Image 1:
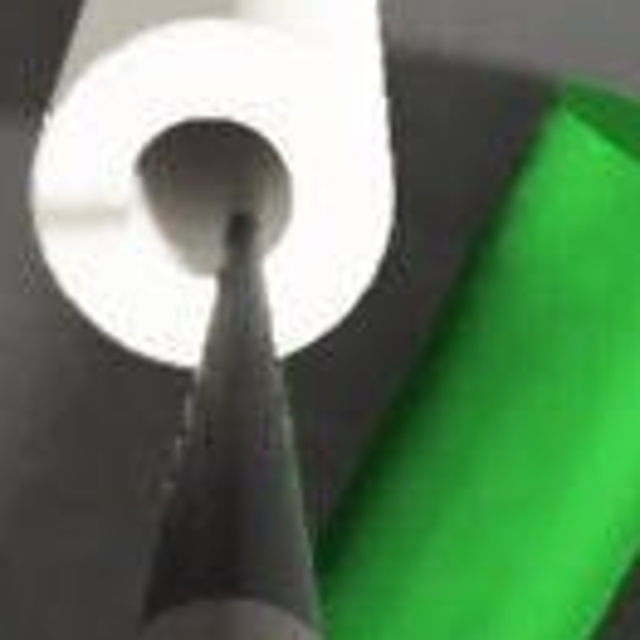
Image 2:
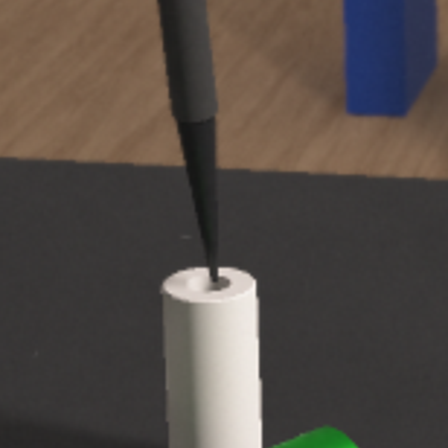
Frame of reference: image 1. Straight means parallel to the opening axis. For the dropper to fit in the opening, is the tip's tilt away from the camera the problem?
No

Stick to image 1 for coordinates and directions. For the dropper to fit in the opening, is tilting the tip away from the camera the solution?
Yes

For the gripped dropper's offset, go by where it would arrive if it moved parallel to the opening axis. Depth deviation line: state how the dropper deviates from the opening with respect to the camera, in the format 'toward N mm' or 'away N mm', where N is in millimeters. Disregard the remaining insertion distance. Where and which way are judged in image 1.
away 1.0 mm

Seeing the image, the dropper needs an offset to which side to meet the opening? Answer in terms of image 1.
The left

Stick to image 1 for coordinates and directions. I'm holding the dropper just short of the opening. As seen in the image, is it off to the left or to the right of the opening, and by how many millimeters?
To the right, 2.0 mm

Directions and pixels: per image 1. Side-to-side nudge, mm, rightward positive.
-2.0 mm
